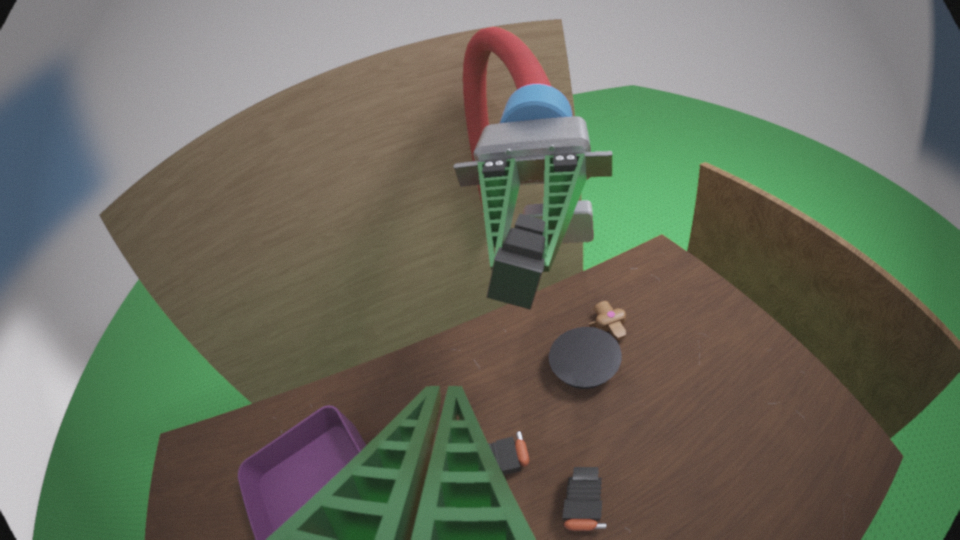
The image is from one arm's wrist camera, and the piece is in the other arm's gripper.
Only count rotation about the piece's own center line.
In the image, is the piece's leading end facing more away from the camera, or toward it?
Toward
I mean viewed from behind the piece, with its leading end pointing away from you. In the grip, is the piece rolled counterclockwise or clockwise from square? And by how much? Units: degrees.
Counterclockwise, 18.6°
